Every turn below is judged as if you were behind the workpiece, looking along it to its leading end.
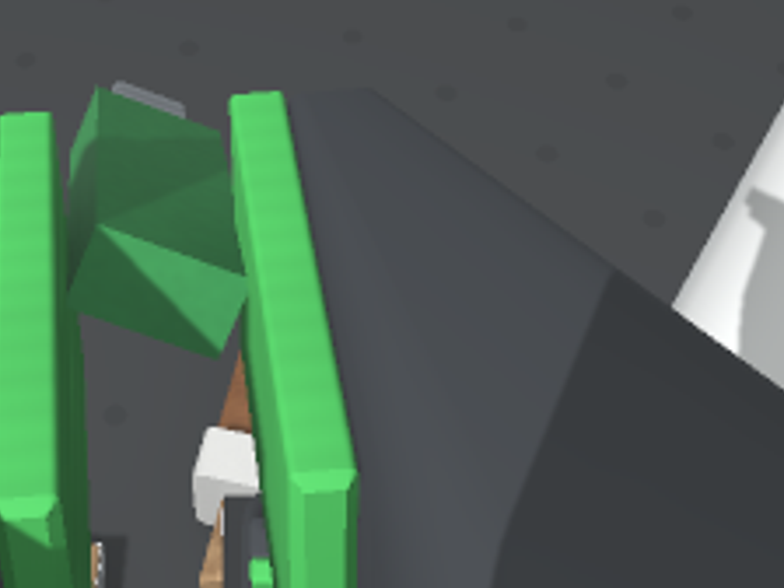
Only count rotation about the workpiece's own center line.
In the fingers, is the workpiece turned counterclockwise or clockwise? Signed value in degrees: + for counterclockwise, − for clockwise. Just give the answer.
-26
